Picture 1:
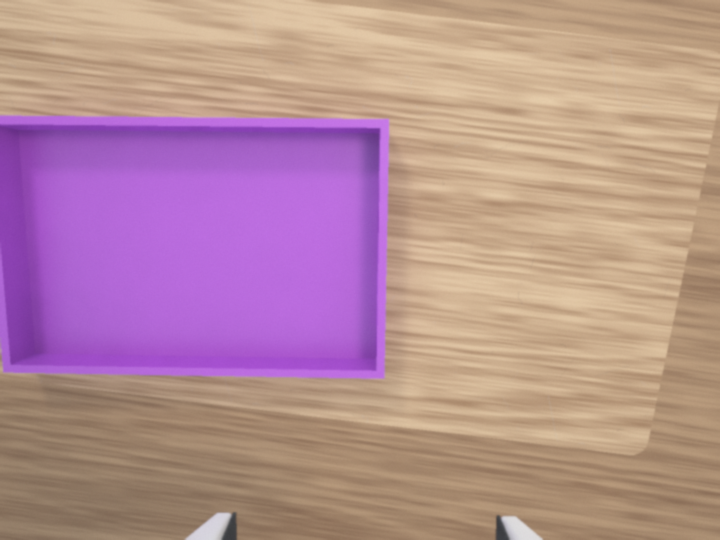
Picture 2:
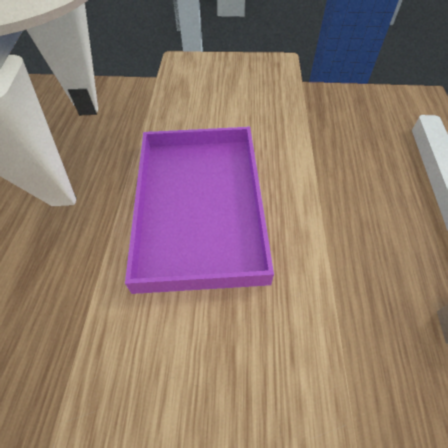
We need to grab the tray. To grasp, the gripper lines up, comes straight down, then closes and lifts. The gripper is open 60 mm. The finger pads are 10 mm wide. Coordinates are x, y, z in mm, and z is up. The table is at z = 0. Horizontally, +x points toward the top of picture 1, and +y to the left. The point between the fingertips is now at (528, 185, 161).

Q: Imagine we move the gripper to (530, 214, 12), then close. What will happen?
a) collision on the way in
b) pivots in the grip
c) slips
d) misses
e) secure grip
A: a
